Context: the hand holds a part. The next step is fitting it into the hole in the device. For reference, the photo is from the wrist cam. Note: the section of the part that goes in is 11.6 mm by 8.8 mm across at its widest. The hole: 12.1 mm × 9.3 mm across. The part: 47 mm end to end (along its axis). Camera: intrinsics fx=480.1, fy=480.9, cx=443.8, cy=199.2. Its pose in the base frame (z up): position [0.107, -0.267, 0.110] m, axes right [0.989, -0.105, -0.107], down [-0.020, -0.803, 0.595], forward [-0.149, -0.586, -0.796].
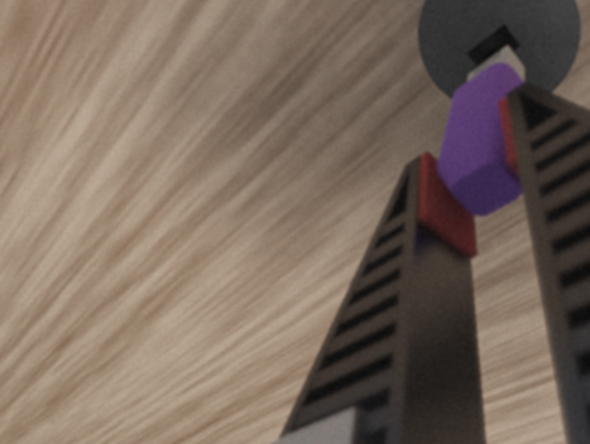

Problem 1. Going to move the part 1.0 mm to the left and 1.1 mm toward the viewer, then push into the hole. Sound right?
Yes. It's already straight, so go ahead.

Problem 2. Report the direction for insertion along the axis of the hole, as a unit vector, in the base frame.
[0.00, 0.00, -1.00]

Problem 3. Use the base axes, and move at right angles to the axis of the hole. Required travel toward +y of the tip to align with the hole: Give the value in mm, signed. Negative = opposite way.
1.2
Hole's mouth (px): [493, 49]
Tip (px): [495, 70]
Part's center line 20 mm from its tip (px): [492, 110]
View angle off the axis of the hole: 19°
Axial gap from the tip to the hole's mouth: 10.9 mm
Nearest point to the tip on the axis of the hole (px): [492, 65]
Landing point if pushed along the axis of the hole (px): [496, 54]
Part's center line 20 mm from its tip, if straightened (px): [493, 107]
